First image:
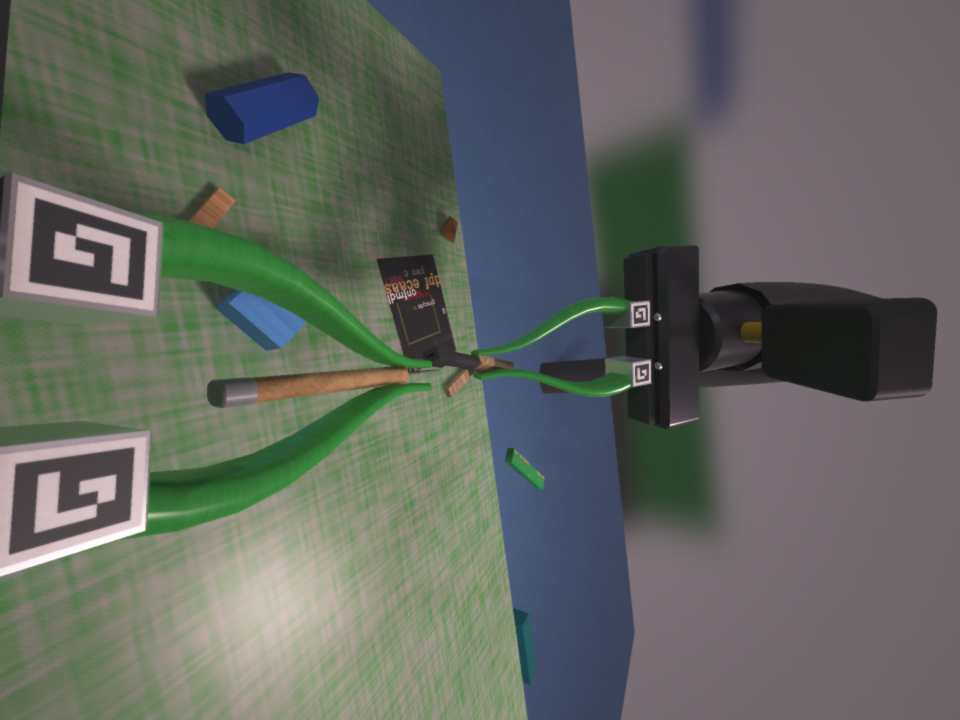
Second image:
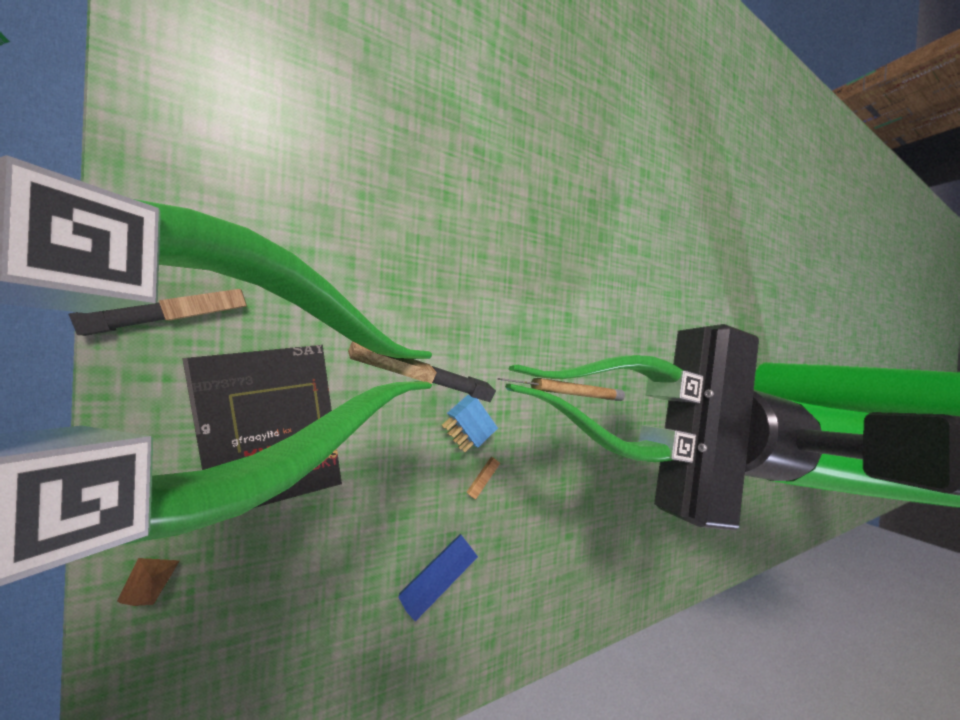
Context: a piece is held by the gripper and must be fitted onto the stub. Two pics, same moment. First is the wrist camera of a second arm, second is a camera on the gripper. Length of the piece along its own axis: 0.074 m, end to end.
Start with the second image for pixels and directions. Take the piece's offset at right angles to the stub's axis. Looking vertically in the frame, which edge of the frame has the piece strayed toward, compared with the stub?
The bottom edge
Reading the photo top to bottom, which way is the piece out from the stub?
Toward the bottom
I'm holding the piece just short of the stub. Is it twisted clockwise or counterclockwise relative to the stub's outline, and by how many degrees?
Clockwise, 21.7 degrees.
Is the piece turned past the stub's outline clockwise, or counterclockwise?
clockwise
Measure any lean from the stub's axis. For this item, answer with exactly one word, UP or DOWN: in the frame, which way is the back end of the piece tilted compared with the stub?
UP
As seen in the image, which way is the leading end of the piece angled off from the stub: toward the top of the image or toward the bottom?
bottom
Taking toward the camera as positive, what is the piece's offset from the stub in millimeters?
-5.4 mm
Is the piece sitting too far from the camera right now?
Yes
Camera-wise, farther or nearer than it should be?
Farther
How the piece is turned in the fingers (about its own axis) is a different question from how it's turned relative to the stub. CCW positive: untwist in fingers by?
+22.9°
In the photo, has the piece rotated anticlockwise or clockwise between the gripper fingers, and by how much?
It has rotated 22.9° clockwise between the fingers.
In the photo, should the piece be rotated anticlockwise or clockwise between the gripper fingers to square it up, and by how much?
It should be rotated 22.9° anticlockwise between the fingers.
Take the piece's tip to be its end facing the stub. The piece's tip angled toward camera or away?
away
